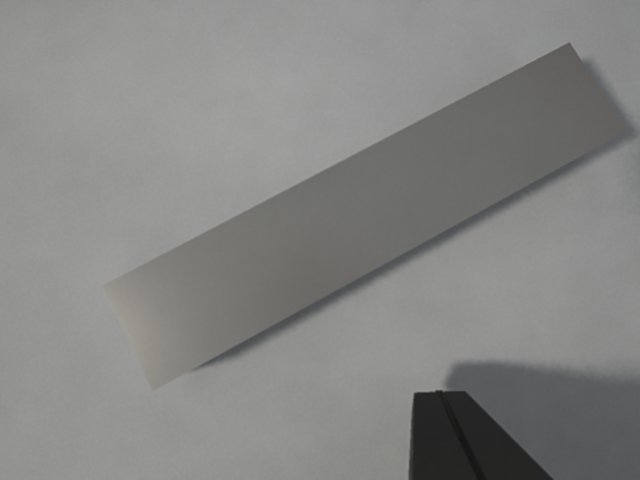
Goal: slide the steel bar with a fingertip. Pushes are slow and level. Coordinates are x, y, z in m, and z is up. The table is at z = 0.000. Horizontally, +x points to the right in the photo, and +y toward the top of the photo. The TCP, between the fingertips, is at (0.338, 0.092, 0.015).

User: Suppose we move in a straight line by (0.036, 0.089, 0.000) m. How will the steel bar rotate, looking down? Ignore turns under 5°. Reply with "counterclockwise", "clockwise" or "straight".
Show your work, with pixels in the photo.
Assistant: The push goes from (437, 399) to (538, 107).
In the photo, it goes mostly up.
The center of mass is at (370, 211).
The push's line passes right of the center of mass.
Pushing up, right of the center of mass, turns it counterclockwise.
Answer: counterclockwise
